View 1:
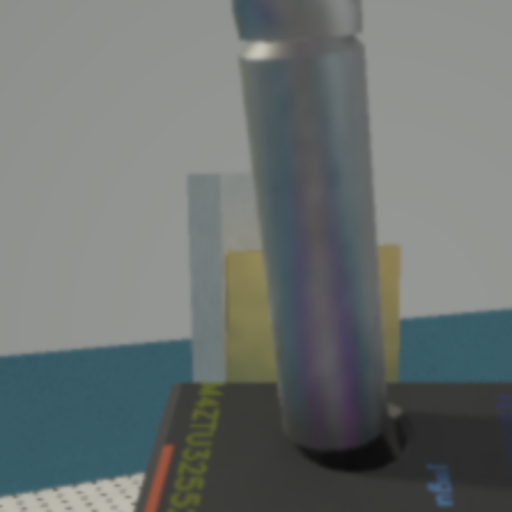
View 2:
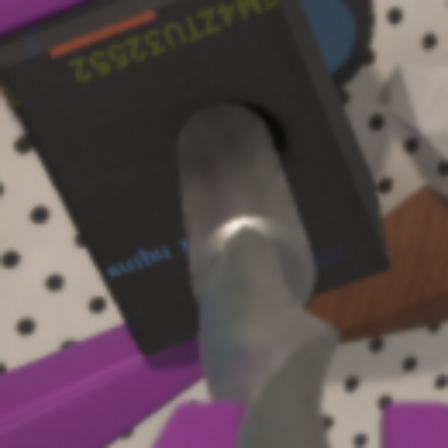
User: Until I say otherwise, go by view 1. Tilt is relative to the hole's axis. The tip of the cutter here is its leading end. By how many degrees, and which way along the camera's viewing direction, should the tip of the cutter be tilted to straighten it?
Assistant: 8° away from the camera
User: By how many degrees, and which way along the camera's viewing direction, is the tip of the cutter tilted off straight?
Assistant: 8° toward the camera
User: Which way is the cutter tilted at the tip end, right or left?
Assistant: Right
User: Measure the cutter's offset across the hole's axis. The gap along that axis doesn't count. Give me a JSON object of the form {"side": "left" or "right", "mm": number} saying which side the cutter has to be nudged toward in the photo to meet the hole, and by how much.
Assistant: {"side": "right", "mm": 2.0}
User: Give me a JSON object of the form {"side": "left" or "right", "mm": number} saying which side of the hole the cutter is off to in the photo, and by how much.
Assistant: {"side": "left", "mm": 2.0}
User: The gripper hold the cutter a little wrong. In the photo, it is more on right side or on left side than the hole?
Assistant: Left side
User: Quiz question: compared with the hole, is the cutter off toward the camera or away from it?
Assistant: Toward it
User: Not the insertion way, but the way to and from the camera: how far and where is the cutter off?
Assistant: 1.2 mm too close to the camera
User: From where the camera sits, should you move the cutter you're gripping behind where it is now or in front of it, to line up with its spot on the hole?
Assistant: Behind
